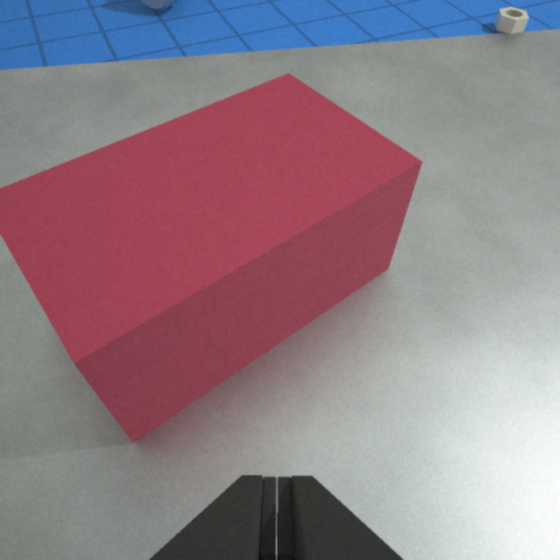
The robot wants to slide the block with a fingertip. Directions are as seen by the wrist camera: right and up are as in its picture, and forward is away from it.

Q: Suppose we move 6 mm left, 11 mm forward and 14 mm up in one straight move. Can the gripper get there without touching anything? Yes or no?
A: Yes

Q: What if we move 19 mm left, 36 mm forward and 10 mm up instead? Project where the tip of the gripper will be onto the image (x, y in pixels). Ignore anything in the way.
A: (201, 406)

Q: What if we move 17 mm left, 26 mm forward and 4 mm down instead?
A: (200, 481)

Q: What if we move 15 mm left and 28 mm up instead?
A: (187, 362)
